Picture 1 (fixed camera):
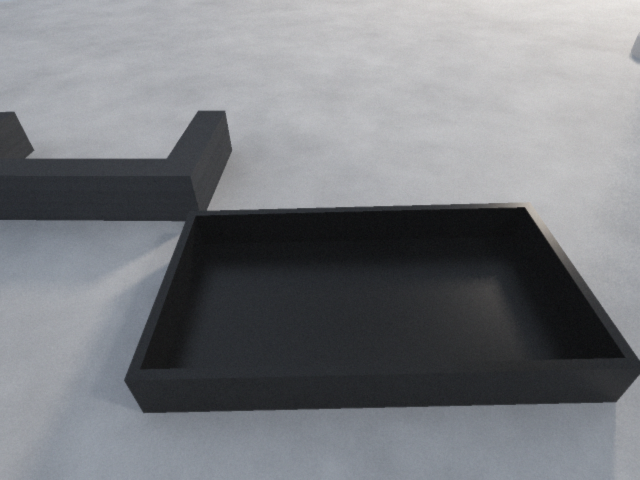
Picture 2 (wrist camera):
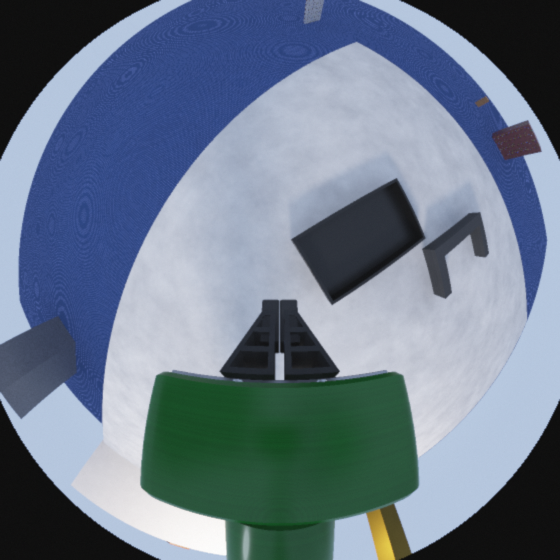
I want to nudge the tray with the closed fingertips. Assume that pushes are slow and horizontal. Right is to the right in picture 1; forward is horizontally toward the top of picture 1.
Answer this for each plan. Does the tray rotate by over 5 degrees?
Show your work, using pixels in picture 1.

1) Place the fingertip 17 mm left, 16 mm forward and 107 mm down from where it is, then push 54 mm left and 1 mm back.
Center of mass: (367, 298)
Path: (615, 277) to (486, 280)
The line of the push goes through the center of mass.
That leaves almost no lever to turn it.
Answer: No
